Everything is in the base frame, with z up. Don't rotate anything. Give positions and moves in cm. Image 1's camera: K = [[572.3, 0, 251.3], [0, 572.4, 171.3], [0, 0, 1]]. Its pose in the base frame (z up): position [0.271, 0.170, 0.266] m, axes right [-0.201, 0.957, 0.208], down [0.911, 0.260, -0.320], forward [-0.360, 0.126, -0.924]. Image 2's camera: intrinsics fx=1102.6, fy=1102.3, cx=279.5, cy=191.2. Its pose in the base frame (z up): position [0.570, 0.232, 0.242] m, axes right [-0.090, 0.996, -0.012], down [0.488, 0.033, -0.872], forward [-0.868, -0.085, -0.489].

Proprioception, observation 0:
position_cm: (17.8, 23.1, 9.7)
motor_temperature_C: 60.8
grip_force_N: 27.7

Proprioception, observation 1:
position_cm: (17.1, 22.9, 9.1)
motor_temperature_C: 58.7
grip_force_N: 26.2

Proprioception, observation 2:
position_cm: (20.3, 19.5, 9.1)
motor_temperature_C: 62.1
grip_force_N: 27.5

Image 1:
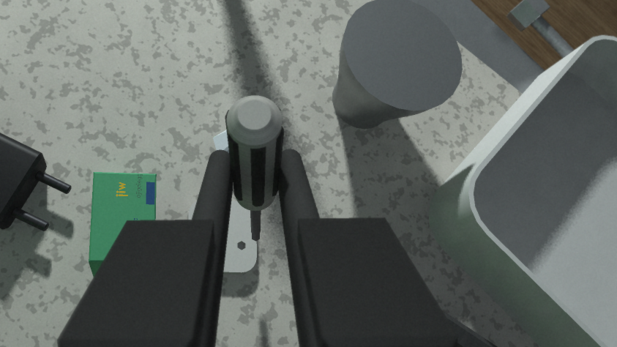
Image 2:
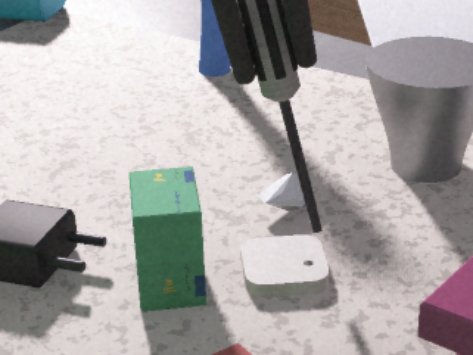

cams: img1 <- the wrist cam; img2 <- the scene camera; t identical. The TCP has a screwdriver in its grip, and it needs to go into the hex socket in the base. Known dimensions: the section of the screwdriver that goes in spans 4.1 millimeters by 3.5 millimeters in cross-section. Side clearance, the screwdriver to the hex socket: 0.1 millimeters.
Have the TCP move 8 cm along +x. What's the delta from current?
(8.0, 0.0, 0.0)
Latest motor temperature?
62.1 C
